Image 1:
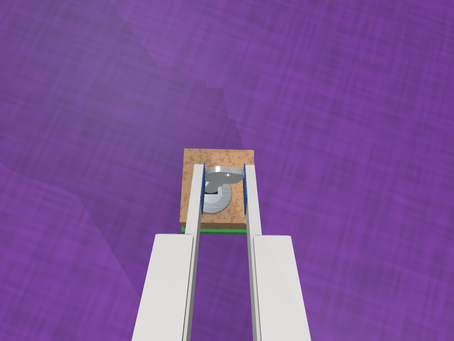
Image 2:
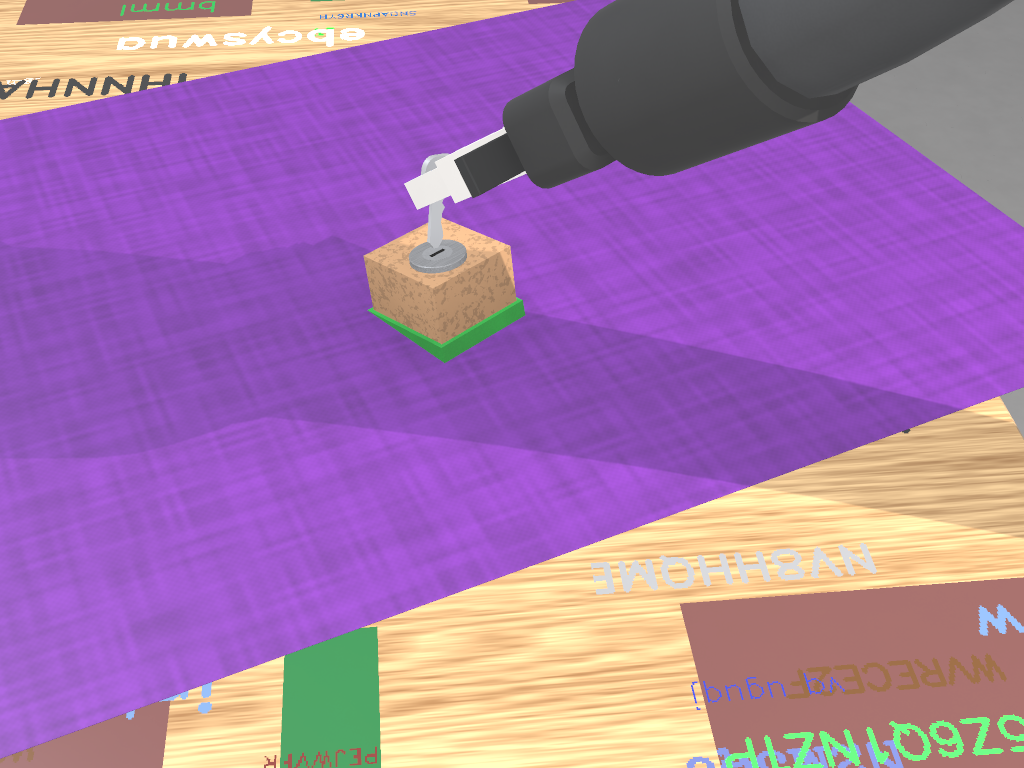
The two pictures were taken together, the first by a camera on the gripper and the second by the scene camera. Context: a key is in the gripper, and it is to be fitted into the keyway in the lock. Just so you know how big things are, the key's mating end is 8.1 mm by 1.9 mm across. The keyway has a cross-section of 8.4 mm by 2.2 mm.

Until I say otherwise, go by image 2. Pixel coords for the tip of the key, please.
(434, 247)
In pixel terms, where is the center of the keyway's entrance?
(437, 252)
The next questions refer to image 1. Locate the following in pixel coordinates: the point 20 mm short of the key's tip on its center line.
(217, 182)
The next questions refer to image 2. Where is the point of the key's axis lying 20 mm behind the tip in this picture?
(437, 205)
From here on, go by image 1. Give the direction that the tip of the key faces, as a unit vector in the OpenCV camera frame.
[-0.29, 0.31, 0.91]
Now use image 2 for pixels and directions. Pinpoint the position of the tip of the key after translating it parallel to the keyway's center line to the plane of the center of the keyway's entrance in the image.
(435, 254)
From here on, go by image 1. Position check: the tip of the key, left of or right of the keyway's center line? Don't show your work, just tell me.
left
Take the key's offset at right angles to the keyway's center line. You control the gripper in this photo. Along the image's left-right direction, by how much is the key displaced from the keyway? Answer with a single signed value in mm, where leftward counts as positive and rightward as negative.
+1 mm
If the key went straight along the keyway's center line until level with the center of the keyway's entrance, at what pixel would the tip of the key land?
(209, 192)
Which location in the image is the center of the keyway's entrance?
(211, 192)
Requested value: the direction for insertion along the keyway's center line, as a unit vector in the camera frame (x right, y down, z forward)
[-0.03, 0.32, 0.95]
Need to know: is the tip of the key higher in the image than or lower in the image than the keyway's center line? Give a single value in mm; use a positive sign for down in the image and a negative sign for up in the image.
0
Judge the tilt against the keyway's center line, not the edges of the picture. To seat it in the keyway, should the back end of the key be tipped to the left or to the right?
left
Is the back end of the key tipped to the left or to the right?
right
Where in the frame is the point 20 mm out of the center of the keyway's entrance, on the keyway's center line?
(210, 183)
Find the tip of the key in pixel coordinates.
(209, 191)
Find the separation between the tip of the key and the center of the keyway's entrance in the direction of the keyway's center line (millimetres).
3
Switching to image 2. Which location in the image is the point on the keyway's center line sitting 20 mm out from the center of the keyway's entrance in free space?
(431, 214)
